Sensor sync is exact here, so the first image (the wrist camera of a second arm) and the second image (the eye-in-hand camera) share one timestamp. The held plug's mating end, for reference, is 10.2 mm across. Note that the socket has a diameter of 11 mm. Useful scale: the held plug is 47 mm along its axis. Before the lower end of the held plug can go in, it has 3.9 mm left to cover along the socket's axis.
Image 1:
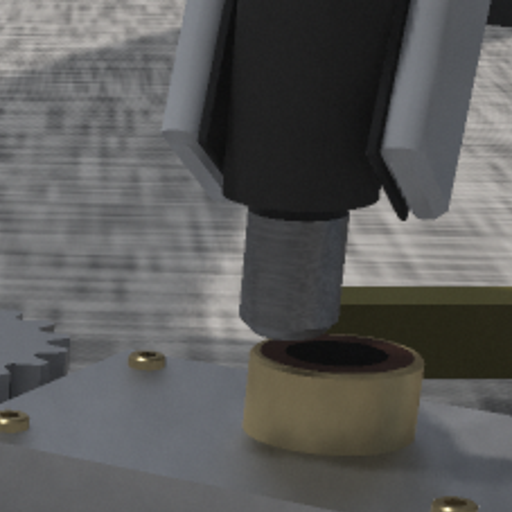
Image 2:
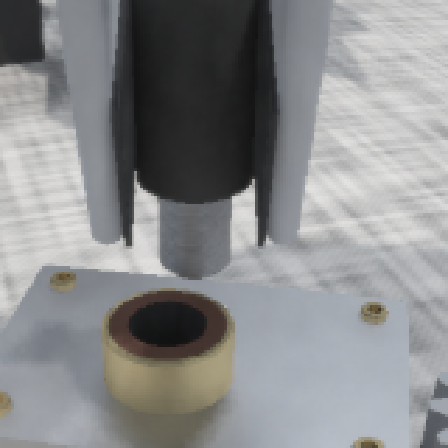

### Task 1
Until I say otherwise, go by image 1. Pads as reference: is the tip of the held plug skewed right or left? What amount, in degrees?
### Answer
0 deg
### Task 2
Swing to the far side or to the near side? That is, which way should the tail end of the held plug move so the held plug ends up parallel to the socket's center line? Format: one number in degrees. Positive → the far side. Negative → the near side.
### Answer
1
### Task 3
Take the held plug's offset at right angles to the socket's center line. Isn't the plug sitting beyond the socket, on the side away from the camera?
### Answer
No
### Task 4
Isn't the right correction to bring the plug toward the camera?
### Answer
No
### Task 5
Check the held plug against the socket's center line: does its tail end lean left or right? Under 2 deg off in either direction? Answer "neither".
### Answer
neither
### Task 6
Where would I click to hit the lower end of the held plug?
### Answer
[286, 331]
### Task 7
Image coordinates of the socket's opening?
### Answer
[336, 353]
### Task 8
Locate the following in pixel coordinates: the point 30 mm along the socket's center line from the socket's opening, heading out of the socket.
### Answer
[369, 61]
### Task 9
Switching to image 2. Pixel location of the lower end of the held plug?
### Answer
[194, 266]
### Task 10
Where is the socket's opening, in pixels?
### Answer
[167, 323]
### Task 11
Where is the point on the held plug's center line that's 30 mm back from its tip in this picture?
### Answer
[194, 64]
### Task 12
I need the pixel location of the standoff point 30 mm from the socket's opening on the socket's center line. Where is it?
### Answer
[164, 119]
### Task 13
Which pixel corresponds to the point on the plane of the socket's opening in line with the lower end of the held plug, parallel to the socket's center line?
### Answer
[194, 290]
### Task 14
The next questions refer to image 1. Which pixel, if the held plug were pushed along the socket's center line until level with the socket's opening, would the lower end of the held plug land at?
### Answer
[283, 368]
